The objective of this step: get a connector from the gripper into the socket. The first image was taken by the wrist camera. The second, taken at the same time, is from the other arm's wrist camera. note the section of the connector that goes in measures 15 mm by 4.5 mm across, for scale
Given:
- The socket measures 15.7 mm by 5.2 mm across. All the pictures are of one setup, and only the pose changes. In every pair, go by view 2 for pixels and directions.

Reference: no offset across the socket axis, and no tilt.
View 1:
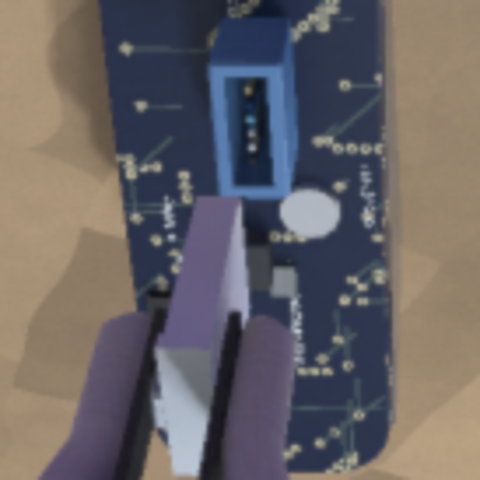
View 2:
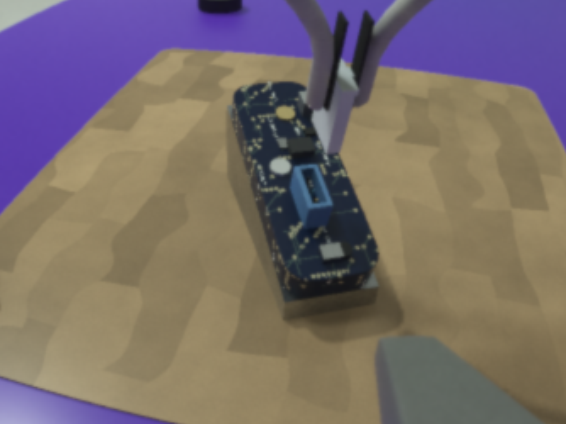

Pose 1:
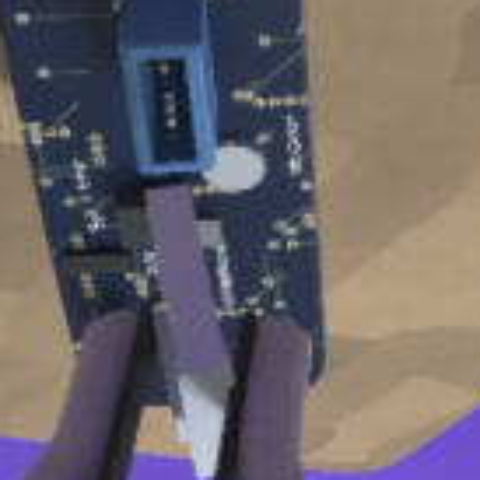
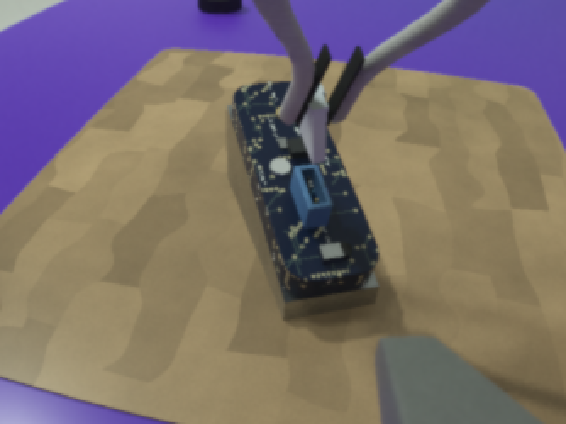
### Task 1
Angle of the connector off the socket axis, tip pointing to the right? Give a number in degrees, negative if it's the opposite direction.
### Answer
8

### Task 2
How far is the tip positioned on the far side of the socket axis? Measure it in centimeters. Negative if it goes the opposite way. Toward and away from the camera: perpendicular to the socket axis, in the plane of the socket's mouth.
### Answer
0.60

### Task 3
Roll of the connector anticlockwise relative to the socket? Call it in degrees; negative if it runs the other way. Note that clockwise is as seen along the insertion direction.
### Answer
0

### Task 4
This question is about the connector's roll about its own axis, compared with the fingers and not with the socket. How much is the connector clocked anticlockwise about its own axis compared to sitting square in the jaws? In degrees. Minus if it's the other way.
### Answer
0

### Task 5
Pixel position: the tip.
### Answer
(312, 146)

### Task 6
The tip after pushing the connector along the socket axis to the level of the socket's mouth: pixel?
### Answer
(307, 170)

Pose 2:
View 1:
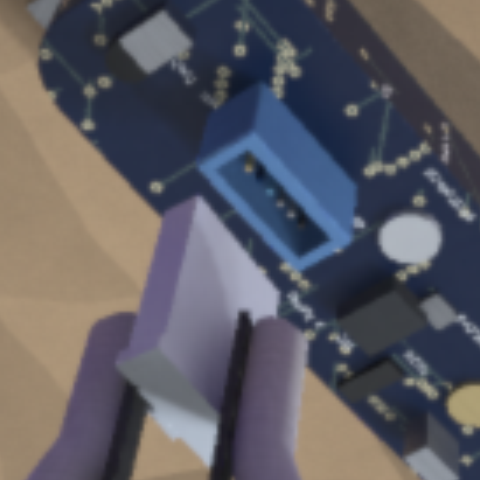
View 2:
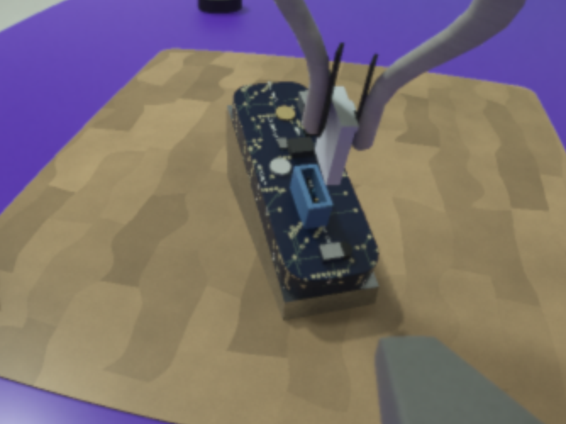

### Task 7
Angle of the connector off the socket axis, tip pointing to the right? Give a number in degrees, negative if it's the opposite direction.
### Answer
0

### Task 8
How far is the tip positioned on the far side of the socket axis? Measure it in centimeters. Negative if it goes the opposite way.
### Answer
-0.58

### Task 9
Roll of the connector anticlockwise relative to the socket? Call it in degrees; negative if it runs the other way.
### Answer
-5

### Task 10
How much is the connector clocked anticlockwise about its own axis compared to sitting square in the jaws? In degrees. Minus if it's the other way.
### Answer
31

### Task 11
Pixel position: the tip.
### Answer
(326, 167)

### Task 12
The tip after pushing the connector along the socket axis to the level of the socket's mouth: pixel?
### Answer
(318, 199)

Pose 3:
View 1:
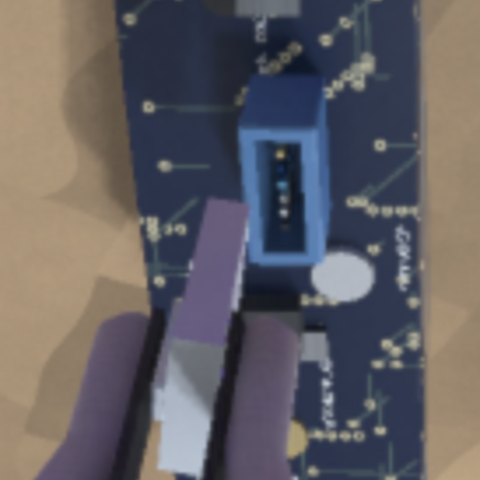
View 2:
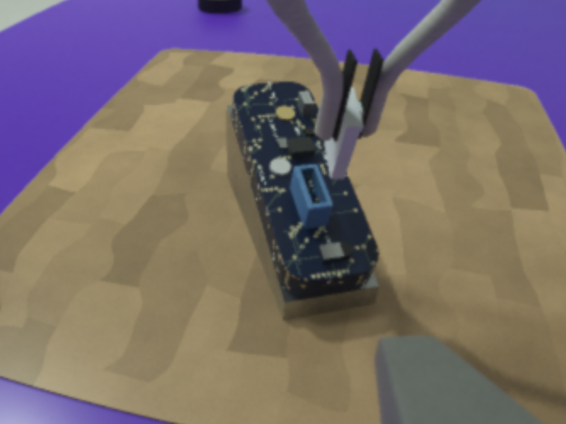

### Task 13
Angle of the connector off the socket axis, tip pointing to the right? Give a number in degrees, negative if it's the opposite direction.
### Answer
-1

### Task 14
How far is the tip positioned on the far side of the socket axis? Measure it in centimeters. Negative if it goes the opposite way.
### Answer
0.24

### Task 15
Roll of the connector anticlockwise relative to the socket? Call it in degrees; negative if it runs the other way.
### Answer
-10

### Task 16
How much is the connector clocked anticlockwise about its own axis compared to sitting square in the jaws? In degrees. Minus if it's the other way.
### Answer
-10

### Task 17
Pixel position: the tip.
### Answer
(333, 161)

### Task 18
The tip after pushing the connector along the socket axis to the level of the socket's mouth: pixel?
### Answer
(327, 183)

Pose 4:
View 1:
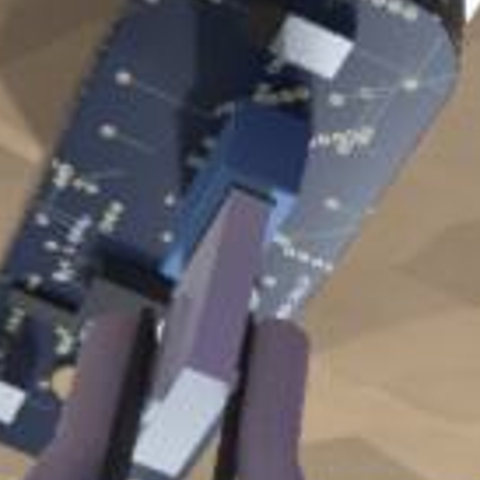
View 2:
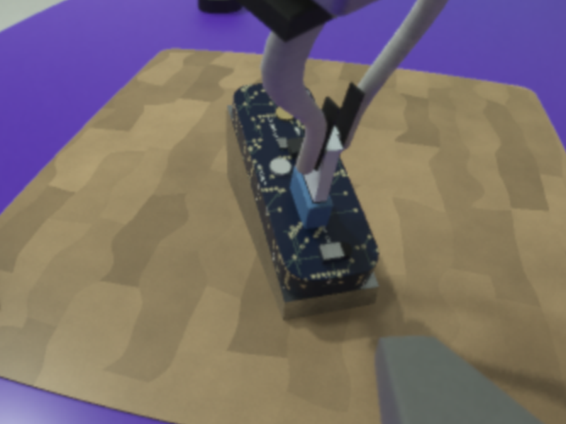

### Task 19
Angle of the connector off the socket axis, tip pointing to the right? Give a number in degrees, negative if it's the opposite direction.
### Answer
0

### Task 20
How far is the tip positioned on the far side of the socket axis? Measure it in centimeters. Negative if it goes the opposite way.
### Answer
0.00

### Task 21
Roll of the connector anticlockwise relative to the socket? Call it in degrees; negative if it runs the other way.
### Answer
0

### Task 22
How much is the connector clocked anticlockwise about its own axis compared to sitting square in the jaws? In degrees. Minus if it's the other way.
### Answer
-27

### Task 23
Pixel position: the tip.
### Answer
(313, 184)

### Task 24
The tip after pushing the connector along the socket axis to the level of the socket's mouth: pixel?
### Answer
(313, 185)
